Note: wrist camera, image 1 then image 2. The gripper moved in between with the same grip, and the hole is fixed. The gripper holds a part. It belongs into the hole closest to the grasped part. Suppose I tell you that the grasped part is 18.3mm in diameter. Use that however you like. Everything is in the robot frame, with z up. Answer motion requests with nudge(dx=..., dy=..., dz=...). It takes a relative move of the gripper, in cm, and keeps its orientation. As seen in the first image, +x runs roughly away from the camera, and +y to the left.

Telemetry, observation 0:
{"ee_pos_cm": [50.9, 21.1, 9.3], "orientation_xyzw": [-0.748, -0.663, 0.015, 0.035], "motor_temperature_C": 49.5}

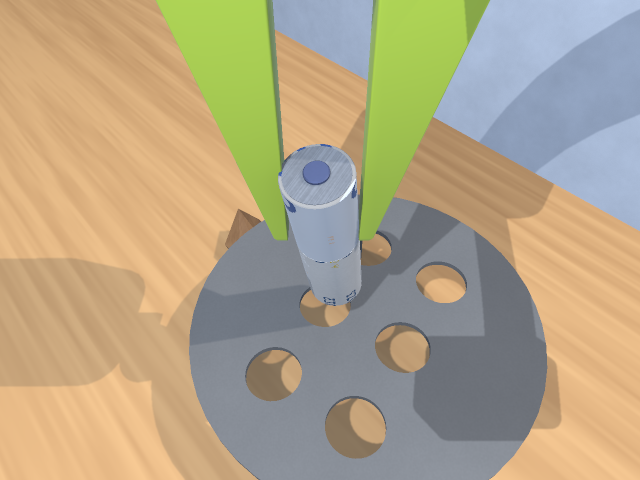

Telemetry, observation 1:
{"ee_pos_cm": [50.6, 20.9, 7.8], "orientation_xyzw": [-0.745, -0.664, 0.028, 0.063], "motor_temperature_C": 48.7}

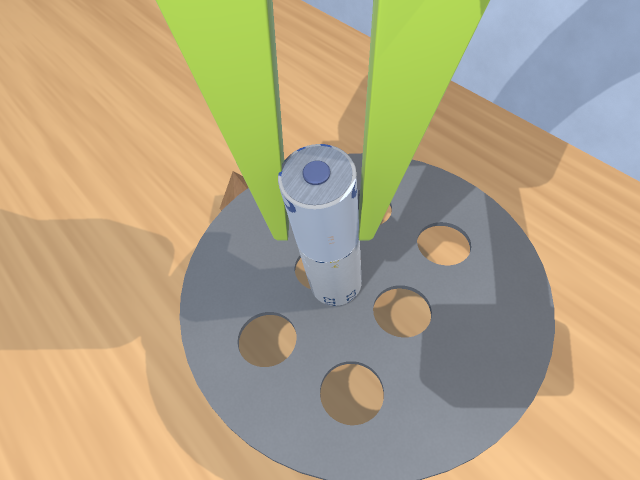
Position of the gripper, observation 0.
[50.9, 21.1, 9.3]
